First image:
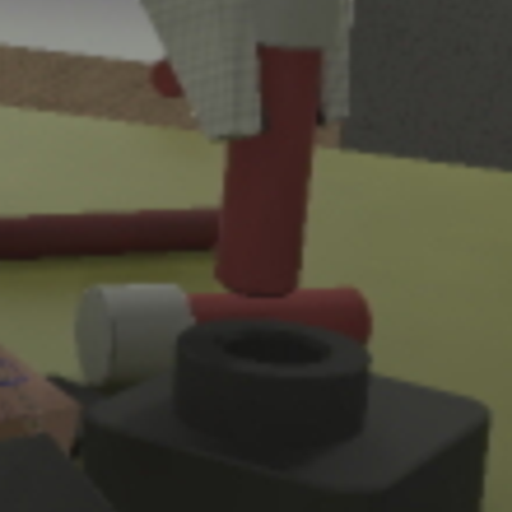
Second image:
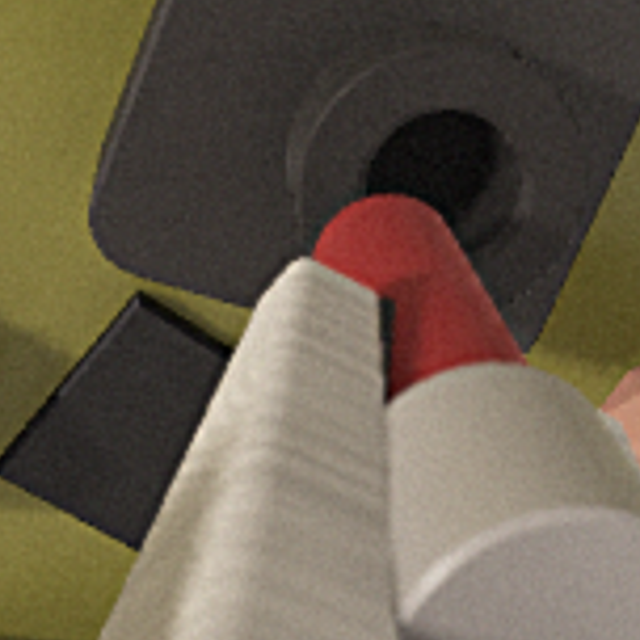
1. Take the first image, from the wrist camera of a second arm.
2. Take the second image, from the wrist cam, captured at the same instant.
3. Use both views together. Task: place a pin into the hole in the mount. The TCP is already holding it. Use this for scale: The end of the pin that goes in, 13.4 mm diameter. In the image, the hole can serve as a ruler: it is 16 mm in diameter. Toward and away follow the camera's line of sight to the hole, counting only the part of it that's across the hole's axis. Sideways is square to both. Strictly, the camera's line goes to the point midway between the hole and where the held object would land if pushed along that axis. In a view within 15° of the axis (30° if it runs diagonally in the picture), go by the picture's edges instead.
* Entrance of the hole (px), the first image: (273, 346)
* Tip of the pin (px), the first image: (256, 288)
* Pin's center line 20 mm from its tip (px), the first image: (268, 162)
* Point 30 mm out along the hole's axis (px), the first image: (291, 152)
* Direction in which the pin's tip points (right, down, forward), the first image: [-0.09, 0.99, 0.12]
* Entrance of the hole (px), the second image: (446, 190)
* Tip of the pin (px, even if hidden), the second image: (382, 257)
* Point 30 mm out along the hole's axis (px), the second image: (530, 319)
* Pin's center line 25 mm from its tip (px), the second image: (434, 382)
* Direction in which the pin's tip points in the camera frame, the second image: [-0.23, -0.28, 0.93]
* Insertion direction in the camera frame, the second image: [-0.24, -0.29, 0.93]
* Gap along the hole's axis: 6.6 mm
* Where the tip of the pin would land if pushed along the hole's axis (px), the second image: (372, 232)
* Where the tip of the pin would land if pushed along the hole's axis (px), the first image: (252, 329)
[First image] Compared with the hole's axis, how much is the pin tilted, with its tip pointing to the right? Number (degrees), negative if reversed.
-1
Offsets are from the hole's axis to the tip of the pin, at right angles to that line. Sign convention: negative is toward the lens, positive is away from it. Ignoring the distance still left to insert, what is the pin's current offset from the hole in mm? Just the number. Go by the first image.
7.7
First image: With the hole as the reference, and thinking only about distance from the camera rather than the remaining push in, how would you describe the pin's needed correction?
Closer to the camera
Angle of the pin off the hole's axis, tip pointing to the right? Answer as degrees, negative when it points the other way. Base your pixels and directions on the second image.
0
